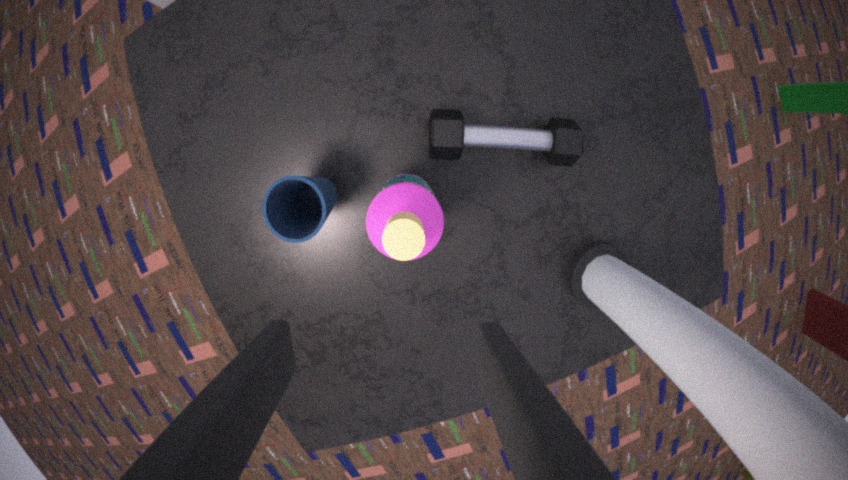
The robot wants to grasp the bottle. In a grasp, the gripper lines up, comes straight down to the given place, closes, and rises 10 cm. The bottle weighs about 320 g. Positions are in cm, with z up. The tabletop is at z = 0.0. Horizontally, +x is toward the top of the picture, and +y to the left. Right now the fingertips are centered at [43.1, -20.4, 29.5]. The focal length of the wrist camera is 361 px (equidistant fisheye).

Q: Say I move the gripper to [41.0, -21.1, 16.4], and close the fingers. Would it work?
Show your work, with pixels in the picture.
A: Open fingertips: [358, 280] and [455, 280]
Their height above the table: 16.4 cm
Way in: clear.
Between the pads: nothing. They close 1.1 cm to the side of it.
Answer: No.
